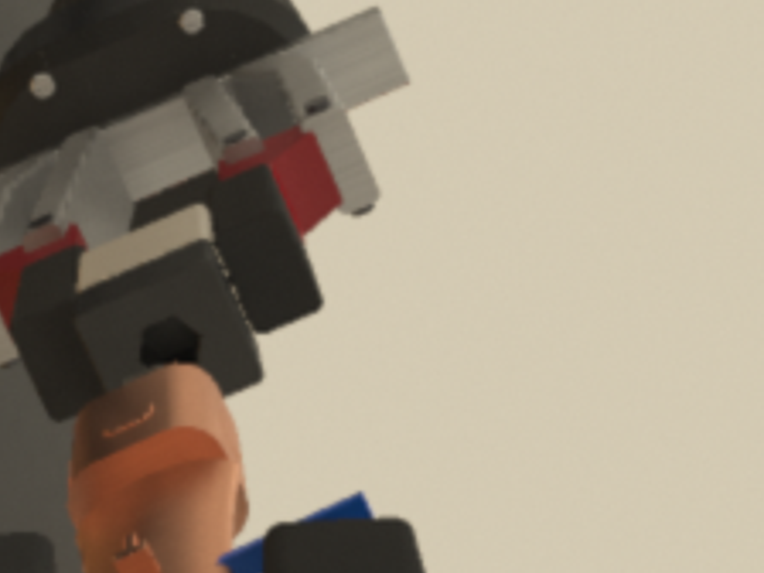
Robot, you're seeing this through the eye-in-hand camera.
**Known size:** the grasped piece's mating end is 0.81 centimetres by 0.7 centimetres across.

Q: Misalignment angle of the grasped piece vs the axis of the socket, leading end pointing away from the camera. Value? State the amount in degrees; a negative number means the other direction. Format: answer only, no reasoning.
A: 0
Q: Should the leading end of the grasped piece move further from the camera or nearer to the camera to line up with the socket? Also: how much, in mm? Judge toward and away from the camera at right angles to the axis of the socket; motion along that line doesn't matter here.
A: further, 19 mm
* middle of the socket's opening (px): (169, 349)
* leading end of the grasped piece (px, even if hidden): (155, 400)
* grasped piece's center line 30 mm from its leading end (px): (159, 558)
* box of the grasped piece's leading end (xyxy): [121, 365, 189, 434]
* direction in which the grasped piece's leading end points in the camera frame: [-0.04, -0.15, 0.99]
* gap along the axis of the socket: 58 mm
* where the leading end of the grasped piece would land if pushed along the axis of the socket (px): (150, 221)
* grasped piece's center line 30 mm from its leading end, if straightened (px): (159, 558)
